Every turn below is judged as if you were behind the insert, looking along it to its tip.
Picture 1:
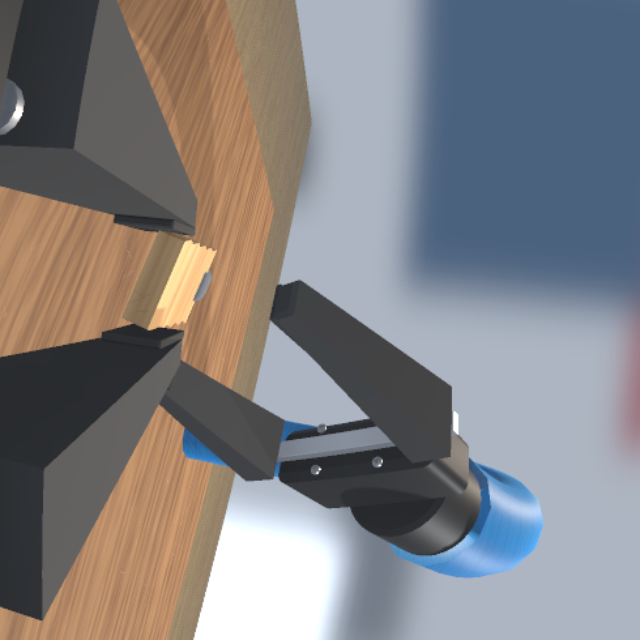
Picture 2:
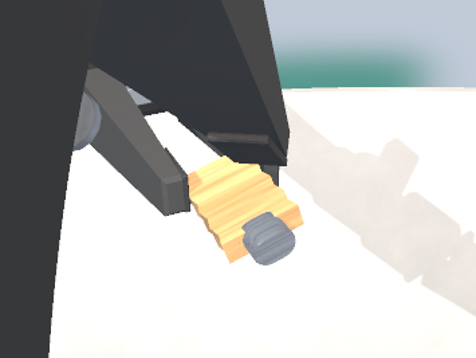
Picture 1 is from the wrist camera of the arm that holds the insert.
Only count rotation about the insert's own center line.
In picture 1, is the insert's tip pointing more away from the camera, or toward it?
Away
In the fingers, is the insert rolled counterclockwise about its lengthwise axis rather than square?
No
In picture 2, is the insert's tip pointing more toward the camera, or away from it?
Toward
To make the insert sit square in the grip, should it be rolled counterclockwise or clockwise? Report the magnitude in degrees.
17 degrees counterclockwise
